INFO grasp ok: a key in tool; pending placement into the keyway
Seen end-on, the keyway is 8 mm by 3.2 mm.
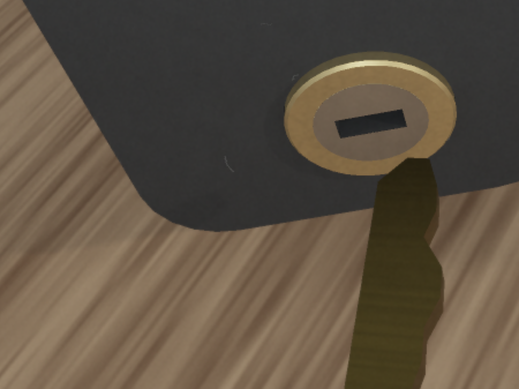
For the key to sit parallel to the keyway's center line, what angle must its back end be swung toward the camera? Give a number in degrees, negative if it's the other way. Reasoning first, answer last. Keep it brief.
If it were straight, the key would be seen about 53° from end-on
It's seen about 56° from end-on
Its back end leans 56 - 53 = 3° away from the camera, so its tip points toward the camera
=> 3
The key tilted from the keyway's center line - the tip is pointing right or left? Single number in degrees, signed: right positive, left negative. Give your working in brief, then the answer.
Tip at x=419, y=165
20 mm back along its center line: x=395, y=361
If it were straight, that would be at x=445, y=357
The difference has a component of 50.1 px left
At about 11.73 px/mm, that's 50.1 / 11.73 = 4.3 mm
Its back end leans asin(4.3 / 20) = 12° that way, so its tip points right
=> 12
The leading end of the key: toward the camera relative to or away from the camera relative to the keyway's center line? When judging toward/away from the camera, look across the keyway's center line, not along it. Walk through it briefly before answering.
Tip at x=419, y=165, keyway at x=370, y=123
Gap along the axis ≈ 11.2 mm
Pushed straight in, it lands at x=409, y=84
Its miss has a component of 35.5 px toward the camera
Scale that way ≈ 5.89 px/mm
Offset = 35.5 / 5.89 = 6.0 mm
=> Toward
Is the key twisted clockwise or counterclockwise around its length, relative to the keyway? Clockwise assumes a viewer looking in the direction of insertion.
Clockwise
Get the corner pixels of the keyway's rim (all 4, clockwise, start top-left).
x=334, y=120, x=402, y=108, x=407, y=126, x=340, y=138
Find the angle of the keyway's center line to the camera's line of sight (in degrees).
50°
